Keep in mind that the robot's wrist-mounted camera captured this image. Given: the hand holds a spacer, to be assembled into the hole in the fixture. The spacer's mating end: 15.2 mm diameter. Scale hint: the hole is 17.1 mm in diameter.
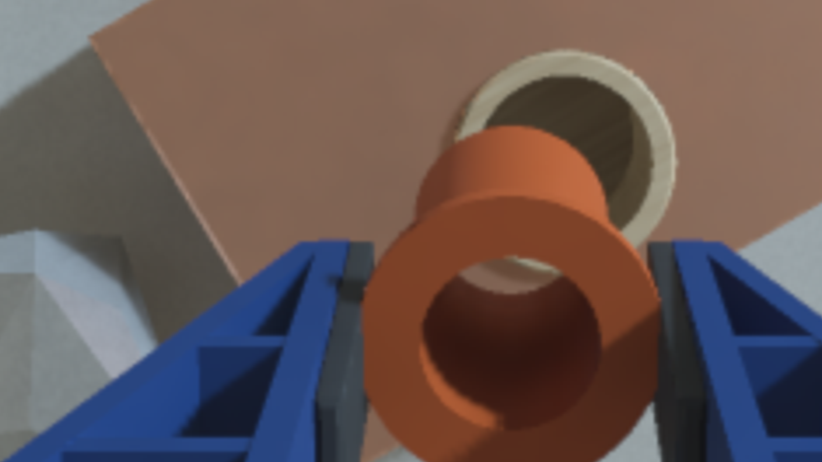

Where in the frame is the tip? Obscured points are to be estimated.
(510, 220)
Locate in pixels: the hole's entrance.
(564, 164)
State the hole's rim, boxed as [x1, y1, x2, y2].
[475, 75, 652, 251]
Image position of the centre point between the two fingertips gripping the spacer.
(510, 301)
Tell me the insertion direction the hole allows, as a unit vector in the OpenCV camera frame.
[-0.04, -0.17, 0.98]
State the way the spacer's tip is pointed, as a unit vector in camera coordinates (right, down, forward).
[0.00, -0.31, 0.95]
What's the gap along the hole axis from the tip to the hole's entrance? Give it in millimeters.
Hard to tell from nearly end-on: about 21 to 45 mm. A look from the side would help.
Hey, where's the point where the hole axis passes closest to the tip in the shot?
(594, 224)
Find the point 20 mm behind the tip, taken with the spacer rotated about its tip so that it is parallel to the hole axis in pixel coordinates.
(520, 260)
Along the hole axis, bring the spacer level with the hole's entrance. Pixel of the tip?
(495, 160)
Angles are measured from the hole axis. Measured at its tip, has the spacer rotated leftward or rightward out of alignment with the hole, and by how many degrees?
Rightward, 2°
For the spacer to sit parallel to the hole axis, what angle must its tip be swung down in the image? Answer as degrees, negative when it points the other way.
8
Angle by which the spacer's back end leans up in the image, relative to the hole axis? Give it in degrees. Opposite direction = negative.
-8
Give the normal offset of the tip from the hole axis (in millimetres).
6.6
